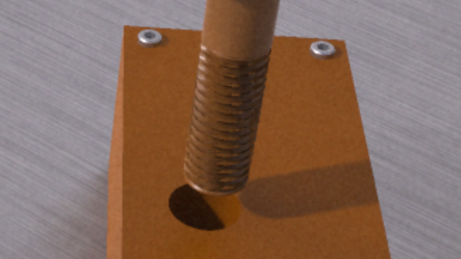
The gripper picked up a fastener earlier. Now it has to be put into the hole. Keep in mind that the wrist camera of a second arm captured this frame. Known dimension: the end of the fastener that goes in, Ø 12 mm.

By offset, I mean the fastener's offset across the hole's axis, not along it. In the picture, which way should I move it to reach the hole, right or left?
left
